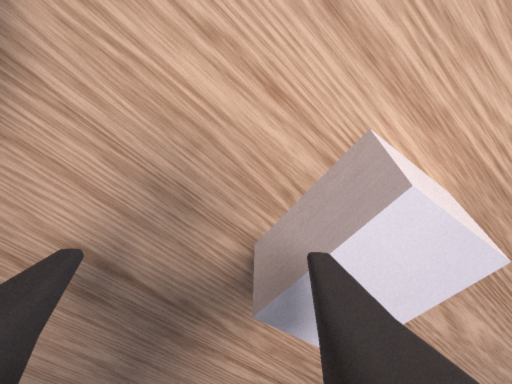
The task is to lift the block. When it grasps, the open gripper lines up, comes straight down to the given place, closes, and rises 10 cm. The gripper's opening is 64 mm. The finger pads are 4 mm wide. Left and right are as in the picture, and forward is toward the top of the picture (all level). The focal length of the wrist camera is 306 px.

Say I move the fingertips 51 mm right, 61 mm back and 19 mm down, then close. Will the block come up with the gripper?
No

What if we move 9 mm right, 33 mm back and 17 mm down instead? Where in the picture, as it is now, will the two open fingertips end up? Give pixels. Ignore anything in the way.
(152, 282) and (316, 284)

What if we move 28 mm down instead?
(121, 196) and (297, 198)
